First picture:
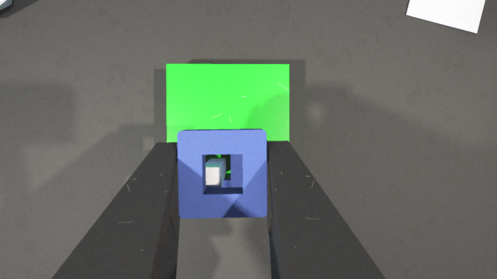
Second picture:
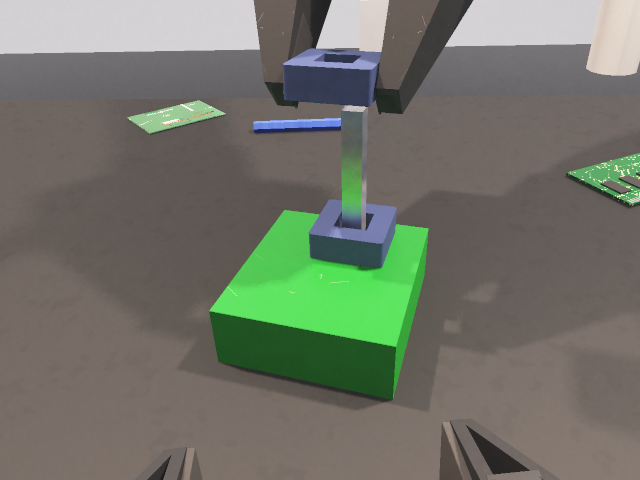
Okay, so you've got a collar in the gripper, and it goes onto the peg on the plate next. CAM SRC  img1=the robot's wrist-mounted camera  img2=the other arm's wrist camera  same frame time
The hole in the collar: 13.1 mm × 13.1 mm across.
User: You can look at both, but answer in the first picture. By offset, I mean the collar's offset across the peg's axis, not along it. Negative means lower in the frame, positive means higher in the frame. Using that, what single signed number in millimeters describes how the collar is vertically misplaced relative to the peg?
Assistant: +4 mm
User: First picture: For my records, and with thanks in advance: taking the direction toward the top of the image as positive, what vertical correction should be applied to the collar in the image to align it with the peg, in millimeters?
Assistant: -4 mm
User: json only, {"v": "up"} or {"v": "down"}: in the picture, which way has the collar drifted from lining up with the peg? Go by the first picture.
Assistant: {"v": "up"}
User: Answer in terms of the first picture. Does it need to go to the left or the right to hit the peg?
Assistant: left
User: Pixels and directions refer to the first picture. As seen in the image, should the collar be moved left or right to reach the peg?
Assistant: Left
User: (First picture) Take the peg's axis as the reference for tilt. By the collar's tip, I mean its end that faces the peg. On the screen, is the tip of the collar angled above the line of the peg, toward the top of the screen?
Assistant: Yes
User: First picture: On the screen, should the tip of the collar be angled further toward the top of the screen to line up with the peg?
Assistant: No
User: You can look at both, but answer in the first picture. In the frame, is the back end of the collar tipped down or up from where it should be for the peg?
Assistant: down
